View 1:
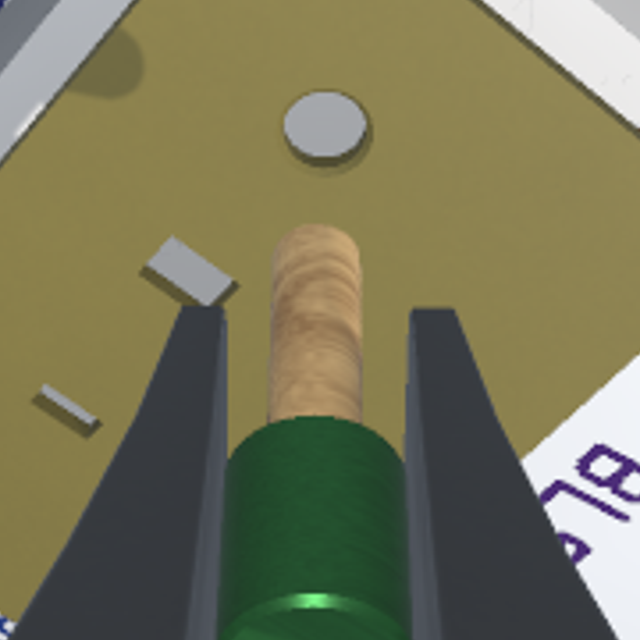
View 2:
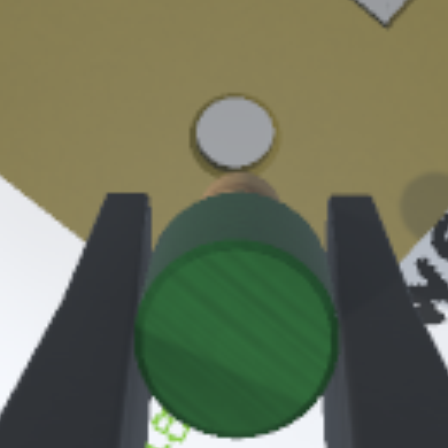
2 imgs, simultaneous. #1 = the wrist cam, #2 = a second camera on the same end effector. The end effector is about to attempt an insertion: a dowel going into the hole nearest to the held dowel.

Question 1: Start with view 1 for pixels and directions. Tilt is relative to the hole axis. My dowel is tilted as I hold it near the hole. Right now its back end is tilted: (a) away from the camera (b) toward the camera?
a
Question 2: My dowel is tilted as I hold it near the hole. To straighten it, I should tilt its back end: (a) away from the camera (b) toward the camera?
b
